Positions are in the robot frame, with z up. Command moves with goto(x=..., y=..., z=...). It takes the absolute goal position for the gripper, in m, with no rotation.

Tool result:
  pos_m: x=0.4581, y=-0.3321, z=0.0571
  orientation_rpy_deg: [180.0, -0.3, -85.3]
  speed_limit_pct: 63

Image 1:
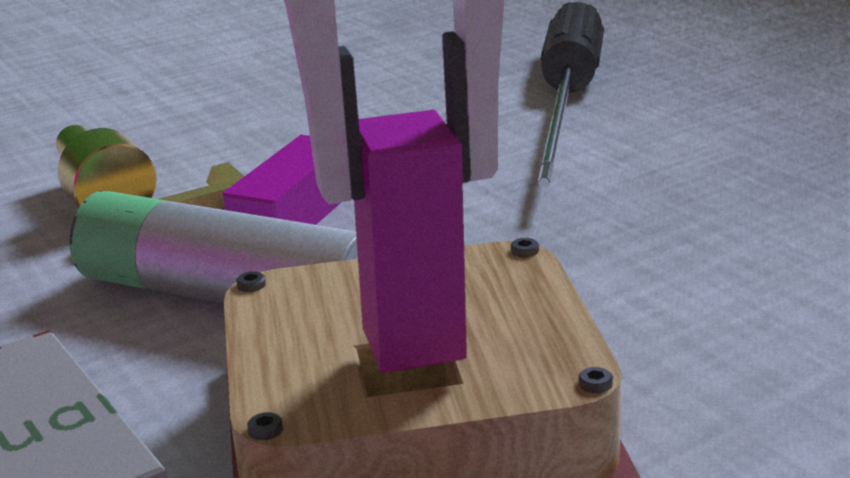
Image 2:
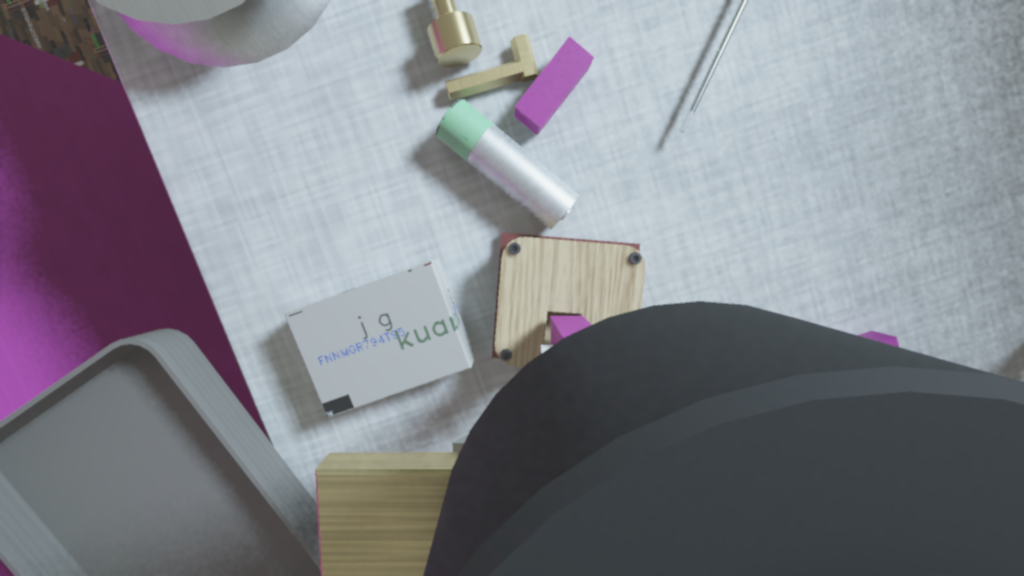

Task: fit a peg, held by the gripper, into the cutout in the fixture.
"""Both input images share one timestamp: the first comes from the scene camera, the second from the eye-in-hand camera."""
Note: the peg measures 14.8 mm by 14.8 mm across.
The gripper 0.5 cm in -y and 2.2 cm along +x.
goto(x=0.4801, y=-0.3371, z=0.0571)
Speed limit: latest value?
63%
